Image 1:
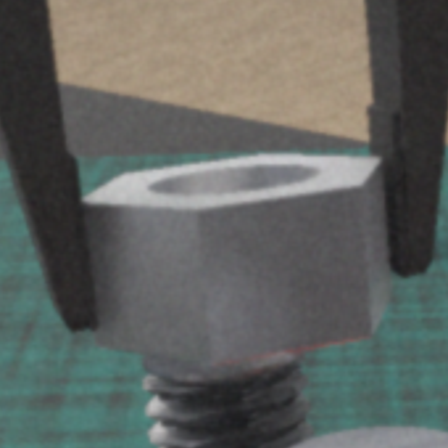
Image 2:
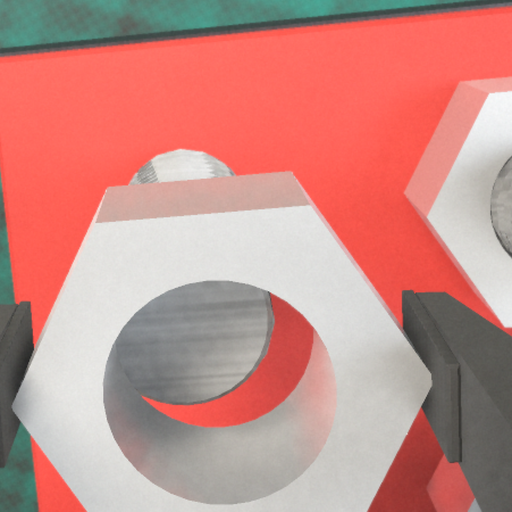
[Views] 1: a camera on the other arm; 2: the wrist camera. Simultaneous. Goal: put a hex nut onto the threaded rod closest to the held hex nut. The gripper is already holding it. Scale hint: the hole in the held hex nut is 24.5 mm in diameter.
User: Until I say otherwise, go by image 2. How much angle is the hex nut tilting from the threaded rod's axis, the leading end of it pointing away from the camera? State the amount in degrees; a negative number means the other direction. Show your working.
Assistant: If it were straight, the hex nut would be seen about 18° from end-on
It's seen about 18° from end-on
Its tail end leans 18 - 18 = 0°
Final answer: 0
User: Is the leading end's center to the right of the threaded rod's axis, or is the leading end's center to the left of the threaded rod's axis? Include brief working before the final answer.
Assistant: Leading end at (213, 332), threaded rod at (180, 319)
Gap along the axis ≈ 3.2 mm
Pushed straight on, it lands at (212, 324)
Its miss has a component of 31.9 px to the right
Scale that way ≈ 7.97 px/mm
Offset = 31.9 / 7.97 = 4.0 mm
Final answer: right
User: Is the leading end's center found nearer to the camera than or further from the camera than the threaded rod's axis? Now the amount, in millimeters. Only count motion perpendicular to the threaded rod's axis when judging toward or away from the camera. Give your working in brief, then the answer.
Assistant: Image 2: leading end at (213, 332), threaded rod at (180, 319)
Image 1: leading end at (247, 322), threaded rod at (221, 347)
Let g be the gap along the axis, d the offset away from image 2's camera, and s the offset to the right in image 2
s ≈ 4.0 mm
In image 2 it looks 1.3 mm out along the axis: 0.3 g + 0.95 d - 0.04 s = 1.3
In image 1 it looks 3.1 mm out along the axis: 0.97 g - 0.25 d + 0.05 s = 3.1
Solving: g = 3.1 mm, d = 0.5 mm
Final answer: further, 0.5 mm
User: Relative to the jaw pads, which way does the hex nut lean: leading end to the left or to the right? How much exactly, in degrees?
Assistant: left, 1°
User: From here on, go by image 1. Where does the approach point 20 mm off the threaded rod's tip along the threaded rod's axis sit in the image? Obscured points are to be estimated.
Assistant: (206, 208)
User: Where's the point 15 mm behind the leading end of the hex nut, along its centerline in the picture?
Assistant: (237, 217)
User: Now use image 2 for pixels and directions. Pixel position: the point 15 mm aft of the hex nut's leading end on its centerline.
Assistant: (217, 375)
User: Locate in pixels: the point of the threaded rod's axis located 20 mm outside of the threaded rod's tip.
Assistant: (178, 376)
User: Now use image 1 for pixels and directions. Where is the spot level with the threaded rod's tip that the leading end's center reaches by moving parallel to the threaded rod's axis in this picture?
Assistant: (249, 343)
